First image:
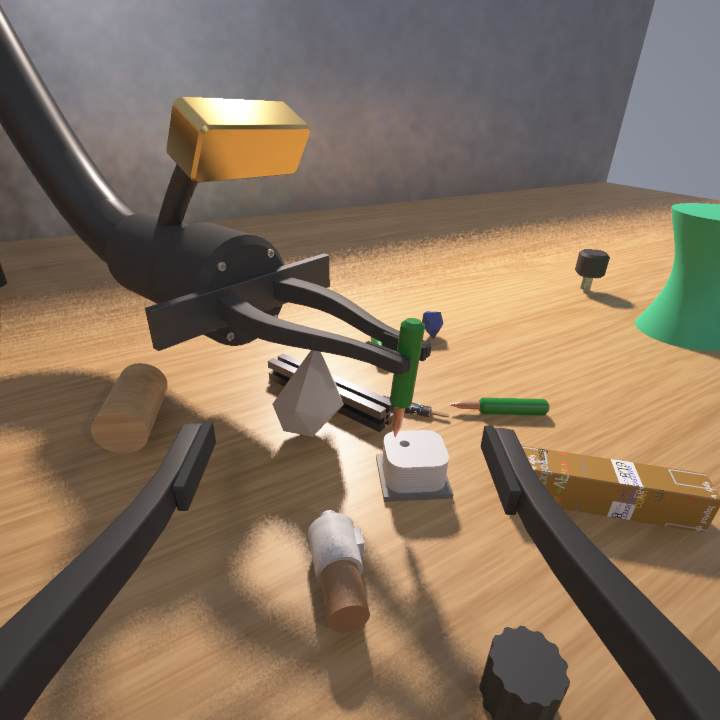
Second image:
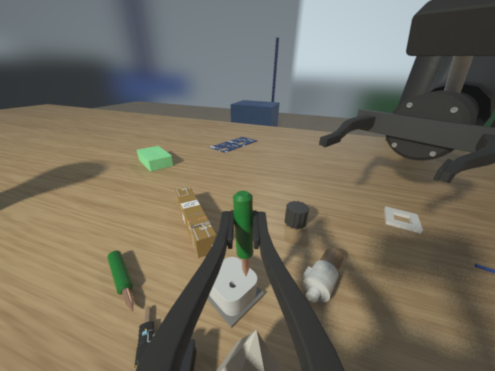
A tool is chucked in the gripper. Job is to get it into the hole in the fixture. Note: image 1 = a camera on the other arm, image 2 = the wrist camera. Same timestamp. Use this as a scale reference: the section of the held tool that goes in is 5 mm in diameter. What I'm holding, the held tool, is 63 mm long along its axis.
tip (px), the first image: [395, 436]
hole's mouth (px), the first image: [404, 443]
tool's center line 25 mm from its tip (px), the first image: [401, 394]
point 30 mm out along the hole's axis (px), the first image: [409, 395]
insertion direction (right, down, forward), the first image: [-0.02, 0.87, 0.50]
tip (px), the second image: [245, 276]
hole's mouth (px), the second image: [233, 284]
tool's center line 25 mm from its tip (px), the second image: [244, 248]
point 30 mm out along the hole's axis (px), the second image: [232, 253]
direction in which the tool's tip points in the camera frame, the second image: [0.02, 0.89, 0.45]
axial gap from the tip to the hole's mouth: 9.5 mm
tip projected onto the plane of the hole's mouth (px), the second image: [245, 285]
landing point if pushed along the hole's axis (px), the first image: [393, 451]
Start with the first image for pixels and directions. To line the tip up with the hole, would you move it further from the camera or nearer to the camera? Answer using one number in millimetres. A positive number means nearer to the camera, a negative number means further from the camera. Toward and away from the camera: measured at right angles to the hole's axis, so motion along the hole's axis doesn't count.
-7.1
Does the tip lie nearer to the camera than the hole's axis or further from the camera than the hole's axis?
nearer
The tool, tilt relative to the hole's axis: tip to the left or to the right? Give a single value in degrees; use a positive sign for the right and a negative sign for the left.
-4
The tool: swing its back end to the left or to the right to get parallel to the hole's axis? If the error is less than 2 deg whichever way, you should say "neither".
left
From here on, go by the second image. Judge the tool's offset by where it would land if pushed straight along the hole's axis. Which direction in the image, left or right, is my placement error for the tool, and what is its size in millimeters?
Right, 8.8 mm
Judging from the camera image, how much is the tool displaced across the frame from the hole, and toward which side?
8.8 mm toward the right
